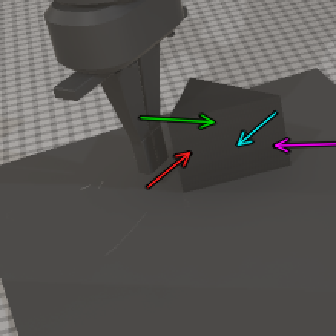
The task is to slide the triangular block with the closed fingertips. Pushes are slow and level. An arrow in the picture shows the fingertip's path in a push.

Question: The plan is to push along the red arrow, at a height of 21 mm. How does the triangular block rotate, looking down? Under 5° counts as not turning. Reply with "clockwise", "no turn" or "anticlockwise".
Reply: clockwise
